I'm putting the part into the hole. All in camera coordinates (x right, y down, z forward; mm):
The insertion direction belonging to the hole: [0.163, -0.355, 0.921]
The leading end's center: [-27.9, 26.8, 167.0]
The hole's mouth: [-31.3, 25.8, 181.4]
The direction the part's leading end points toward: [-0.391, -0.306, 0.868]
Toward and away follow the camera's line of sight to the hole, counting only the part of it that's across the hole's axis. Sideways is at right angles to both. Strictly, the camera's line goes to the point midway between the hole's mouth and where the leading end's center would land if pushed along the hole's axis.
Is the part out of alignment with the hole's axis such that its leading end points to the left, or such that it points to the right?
Left
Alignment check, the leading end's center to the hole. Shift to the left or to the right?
Left
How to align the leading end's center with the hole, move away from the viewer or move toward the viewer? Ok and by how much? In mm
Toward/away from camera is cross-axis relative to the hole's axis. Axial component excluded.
Away, 7 mm
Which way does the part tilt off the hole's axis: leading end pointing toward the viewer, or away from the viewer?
Away
